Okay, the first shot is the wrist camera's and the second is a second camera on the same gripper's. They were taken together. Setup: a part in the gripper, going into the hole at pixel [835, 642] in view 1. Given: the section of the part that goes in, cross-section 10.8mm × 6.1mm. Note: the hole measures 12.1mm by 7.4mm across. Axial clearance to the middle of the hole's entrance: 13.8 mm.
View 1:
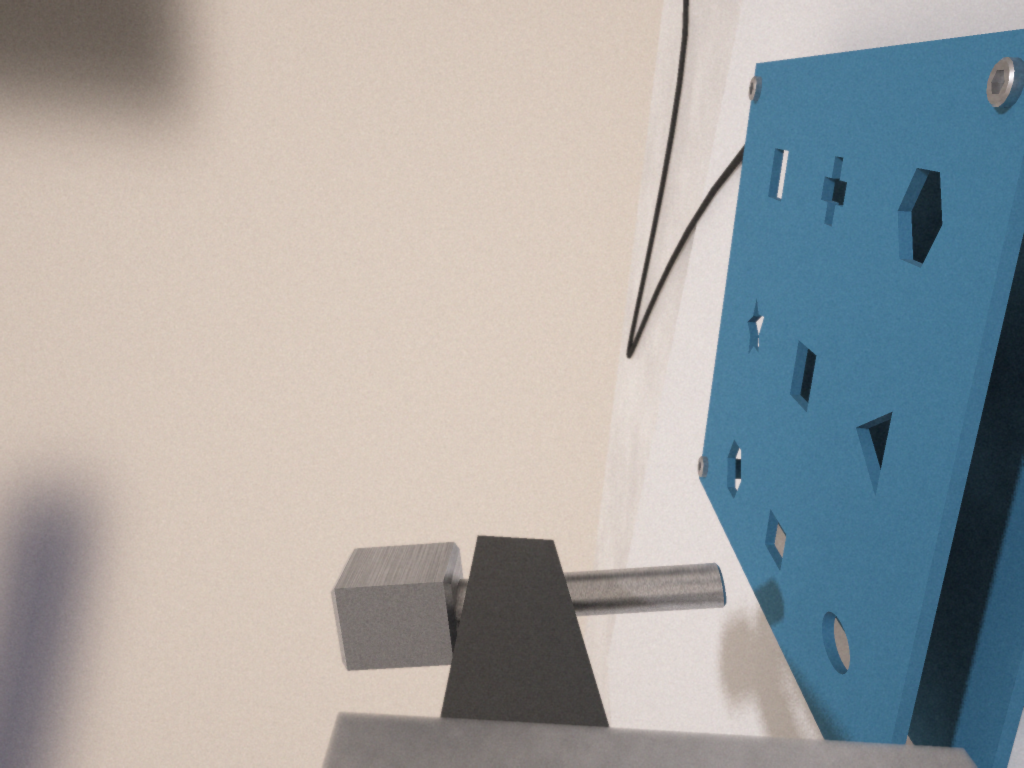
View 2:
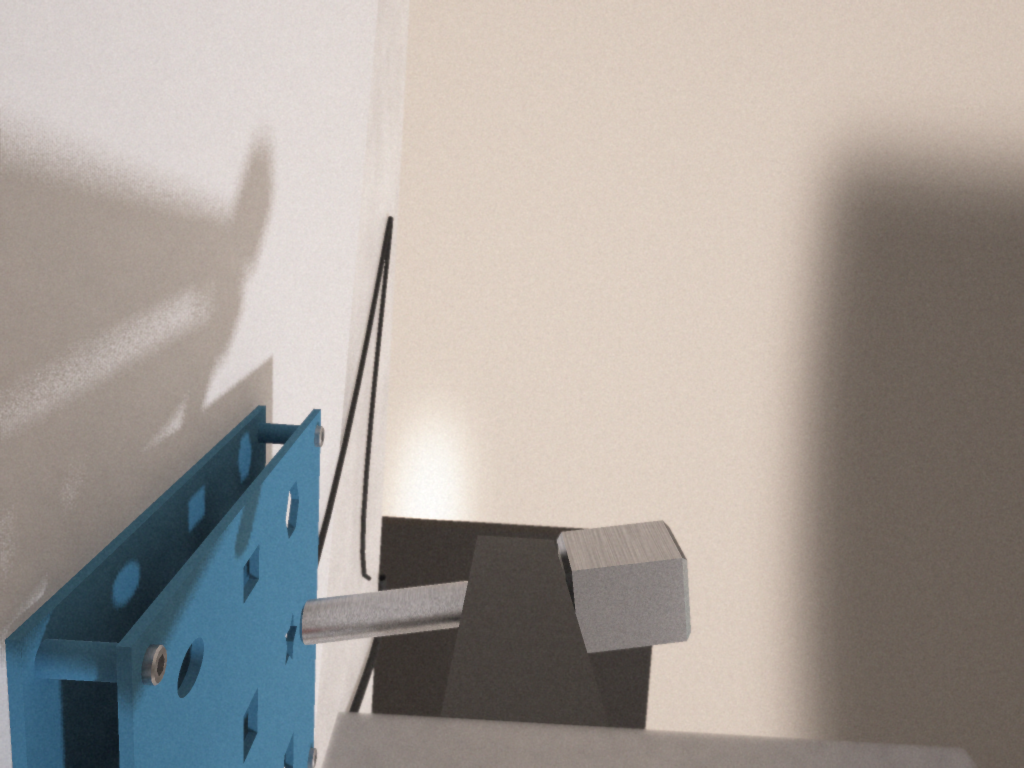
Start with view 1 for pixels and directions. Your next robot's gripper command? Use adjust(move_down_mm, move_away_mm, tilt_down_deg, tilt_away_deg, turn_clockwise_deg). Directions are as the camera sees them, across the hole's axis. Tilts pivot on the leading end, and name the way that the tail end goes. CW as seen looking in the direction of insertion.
adjust(7.8, -13.7, -7, -7, 2)
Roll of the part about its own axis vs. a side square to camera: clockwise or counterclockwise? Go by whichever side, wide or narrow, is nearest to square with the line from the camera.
Clockwise
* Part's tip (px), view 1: (721, 584)
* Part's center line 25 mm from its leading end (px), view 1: (571, 593)
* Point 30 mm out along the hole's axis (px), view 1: (636, 630)
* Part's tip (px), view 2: (304, 622)
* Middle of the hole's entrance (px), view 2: (191, 666)
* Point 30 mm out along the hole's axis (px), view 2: (389, 678)
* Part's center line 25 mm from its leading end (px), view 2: (452, 604)
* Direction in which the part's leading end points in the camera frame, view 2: [-0.99, 0.11, -0.03]
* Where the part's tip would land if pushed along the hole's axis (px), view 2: (222, 617)
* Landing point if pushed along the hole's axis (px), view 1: (803, 589)
